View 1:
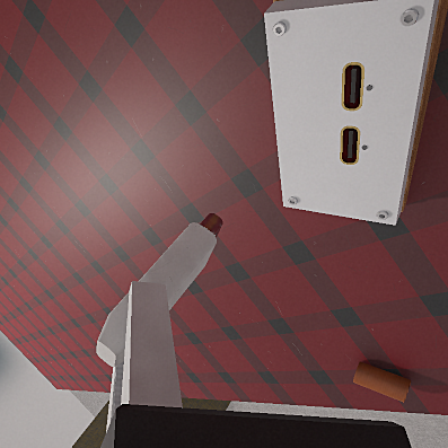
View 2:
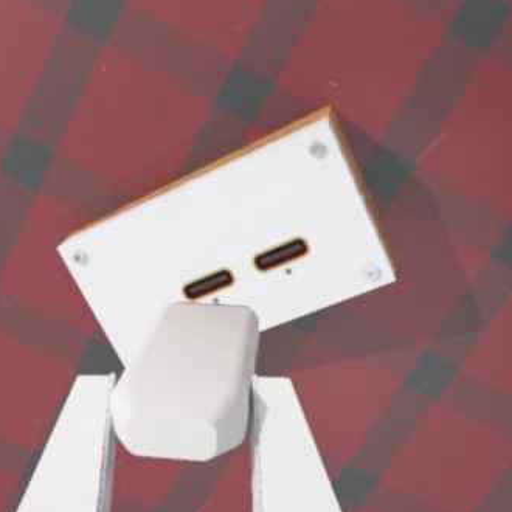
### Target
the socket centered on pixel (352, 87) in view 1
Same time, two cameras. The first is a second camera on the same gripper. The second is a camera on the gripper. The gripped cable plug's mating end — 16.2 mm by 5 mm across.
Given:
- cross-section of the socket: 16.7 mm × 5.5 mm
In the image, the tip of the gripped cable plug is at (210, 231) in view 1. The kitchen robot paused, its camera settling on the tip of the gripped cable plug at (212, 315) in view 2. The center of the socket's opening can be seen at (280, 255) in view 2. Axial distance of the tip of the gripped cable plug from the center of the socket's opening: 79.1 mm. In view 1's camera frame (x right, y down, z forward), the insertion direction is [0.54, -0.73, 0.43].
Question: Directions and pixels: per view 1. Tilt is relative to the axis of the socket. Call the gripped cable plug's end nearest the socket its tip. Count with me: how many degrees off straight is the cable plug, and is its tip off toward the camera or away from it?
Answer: 3 degrees, away from the camera.
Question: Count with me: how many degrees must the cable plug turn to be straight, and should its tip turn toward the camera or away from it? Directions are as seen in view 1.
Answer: 3 degrees, toward the camera.
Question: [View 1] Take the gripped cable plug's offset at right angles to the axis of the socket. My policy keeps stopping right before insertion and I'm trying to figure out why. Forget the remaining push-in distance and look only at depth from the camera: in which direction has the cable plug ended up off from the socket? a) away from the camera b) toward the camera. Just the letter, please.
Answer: a
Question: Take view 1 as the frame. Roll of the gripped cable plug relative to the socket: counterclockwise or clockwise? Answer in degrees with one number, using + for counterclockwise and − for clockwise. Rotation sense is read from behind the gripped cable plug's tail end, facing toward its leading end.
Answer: -27
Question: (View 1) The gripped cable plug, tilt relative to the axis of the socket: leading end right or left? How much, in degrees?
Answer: 5° right
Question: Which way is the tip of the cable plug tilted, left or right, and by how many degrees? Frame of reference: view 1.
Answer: Right, 5 degrees
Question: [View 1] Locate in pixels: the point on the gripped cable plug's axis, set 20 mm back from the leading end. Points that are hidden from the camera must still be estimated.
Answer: (172, 276)
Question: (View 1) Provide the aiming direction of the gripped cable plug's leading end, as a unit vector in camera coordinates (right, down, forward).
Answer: [0.60, -0.65, 0.47]
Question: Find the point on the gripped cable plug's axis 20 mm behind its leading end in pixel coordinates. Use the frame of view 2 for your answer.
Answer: (198, 355)
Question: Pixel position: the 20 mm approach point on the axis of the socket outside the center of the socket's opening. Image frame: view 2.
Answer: (274, 278)
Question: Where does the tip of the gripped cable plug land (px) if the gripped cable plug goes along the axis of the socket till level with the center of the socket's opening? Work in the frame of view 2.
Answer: (259, 208)
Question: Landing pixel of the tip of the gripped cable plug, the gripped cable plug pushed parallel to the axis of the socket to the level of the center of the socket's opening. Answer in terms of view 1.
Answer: (308, 87)
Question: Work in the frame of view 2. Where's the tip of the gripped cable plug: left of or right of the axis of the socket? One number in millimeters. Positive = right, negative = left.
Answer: -11
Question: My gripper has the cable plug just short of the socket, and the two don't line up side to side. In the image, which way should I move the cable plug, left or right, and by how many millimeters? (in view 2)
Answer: Right, 11 mm
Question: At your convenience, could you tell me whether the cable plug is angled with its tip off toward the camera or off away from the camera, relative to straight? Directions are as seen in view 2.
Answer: Away
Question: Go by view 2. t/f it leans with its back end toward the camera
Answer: true
